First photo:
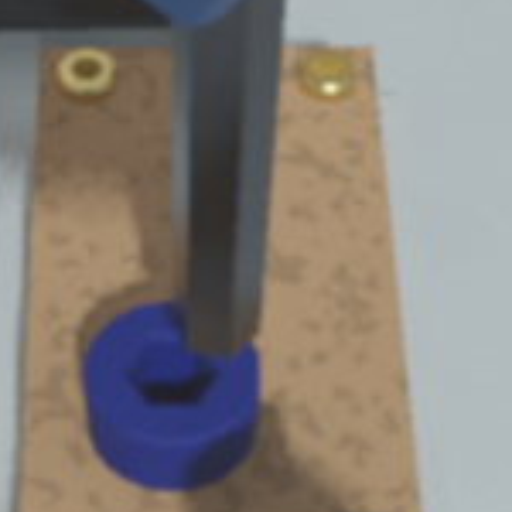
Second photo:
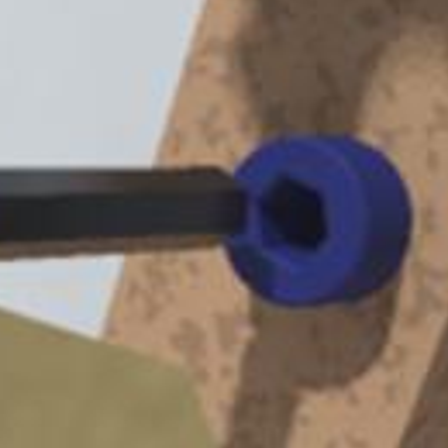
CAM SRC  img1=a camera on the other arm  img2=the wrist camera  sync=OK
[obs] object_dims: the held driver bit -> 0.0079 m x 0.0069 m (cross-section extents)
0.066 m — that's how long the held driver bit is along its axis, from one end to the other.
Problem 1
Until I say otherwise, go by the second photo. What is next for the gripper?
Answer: Turn the held driver bit 13.2° counterclockwise, as seen from its tail end. Shift the held driver bit 2 mm toward the bottom of the picture and 4 mm to the near side. Then slide it straight in.

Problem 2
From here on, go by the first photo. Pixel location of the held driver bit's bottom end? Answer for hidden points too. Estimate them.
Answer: (216, 328)

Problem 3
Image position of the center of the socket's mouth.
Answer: (172, 368)

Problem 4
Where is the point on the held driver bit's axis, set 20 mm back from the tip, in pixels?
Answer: (222, 161)

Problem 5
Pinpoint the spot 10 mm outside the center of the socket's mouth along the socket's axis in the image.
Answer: (171, 296)

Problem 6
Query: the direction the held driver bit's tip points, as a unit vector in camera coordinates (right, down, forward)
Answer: [0.00, 0.47, 0.88]

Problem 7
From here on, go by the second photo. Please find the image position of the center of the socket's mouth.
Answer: (288, 222)

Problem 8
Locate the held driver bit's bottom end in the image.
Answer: (220, 207)

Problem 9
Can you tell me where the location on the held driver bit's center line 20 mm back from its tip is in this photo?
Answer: (81, 212)

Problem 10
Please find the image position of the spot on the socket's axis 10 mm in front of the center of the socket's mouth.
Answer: (225, 225)

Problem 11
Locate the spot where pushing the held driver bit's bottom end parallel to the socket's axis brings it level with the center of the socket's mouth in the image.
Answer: (256, 206)

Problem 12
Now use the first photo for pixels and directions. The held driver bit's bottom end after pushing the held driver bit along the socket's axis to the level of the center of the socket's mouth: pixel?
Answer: (214, 368)
